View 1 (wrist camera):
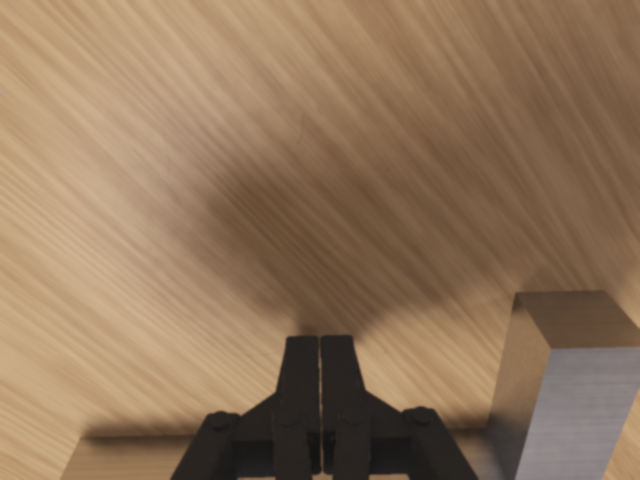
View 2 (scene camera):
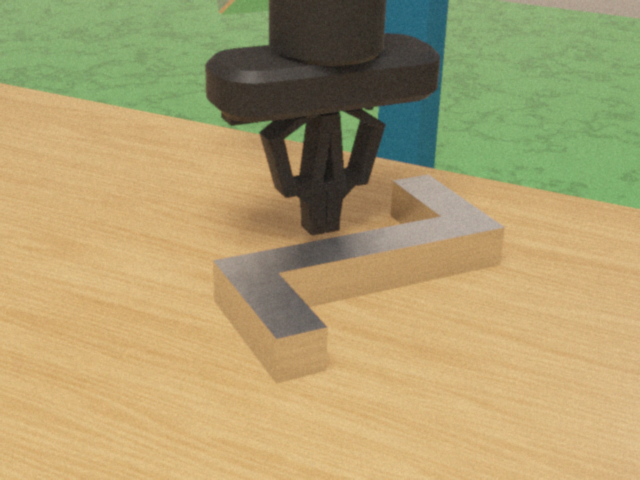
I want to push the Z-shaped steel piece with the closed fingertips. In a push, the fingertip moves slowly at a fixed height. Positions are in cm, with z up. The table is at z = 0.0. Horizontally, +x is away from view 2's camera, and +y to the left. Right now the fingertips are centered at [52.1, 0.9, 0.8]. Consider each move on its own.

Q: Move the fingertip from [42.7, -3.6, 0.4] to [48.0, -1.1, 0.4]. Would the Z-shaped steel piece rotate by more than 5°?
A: No.

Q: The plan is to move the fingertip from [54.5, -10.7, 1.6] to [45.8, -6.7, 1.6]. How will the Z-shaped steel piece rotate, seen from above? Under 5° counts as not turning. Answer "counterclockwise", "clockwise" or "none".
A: clockwise

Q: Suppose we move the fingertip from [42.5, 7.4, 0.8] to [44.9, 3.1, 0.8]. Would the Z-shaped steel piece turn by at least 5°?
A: No.

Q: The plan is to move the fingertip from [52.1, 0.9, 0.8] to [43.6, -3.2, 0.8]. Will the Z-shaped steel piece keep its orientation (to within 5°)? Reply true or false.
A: true

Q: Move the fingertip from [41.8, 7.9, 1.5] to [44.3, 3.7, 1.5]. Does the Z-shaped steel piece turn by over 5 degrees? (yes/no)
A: no

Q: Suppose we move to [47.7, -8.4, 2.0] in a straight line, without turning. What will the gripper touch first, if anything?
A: The Z-shaped steel piece
